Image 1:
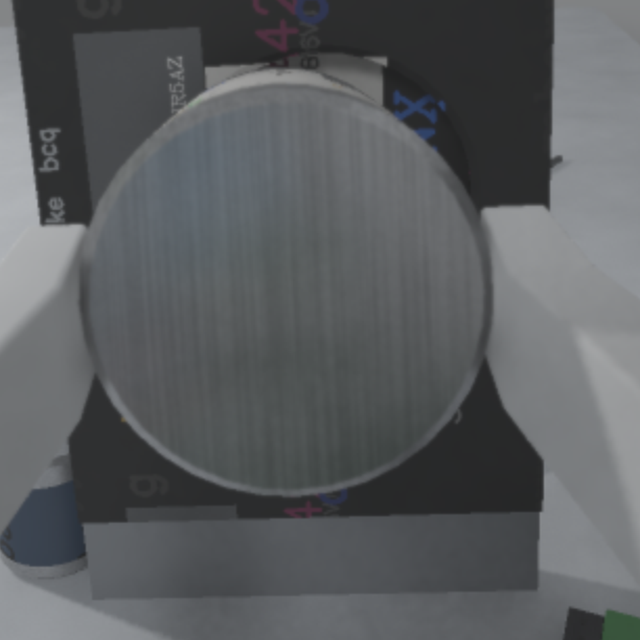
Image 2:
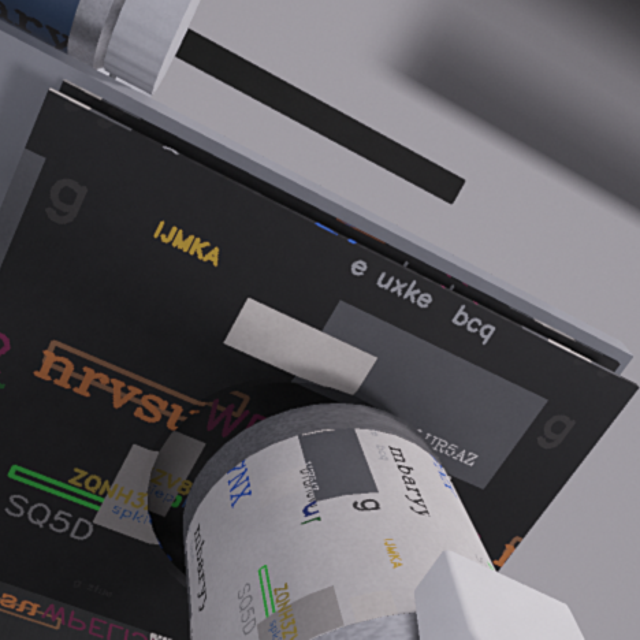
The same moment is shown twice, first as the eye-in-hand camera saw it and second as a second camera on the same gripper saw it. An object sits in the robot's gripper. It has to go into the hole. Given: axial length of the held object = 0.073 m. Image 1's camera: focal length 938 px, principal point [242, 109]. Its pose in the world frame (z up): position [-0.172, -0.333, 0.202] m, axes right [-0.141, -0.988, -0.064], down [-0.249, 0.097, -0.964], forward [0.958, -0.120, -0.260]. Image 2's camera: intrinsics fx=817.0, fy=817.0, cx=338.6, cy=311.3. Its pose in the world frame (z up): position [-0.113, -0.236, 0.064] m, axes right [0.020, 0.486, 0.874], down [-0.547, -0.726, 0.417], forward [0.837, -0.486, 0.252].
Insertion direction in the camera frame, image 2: [-0.07, -0.41, 0.91]
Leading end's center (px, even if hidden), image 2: [316, 506]
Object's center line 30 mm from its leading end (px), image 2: [344, 607]
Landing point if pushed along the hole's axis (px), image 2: [314, 481]
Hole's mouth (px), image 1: [323, 198]
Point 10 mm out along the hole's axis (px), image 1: [324, 214]
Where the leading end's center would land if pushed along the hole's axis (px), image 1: [282, 189]
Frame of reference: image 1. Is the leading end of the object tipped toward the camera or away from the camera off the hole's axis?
Away
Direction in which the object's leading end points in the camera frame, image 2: [-0.22, -0.48, 0.85]
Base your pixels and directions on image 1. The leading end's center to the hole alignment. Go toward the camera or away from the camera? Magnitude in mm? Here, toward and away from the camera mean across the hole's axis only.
Away, 2.7 mm
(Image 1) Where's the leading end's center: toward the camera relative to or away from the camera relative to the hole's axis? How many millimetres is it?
Toward, 2.7 mm
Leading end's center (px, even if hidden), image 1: [282, 205]
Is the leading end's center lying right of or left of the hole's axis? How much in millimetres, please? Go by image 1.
Left, 9.3 mm
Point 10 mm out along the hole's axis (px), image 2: [287, 531]
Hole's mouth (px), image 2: [287, 505]
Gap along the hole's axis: 9.9 mm
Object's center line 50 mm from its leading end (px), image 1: [284, 260]
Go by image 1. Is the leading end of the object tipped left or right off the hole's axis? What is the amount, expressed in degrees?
Left, 1°
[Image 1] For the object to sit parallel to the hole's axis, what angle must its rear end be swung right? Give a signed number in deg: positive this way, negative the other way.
-1
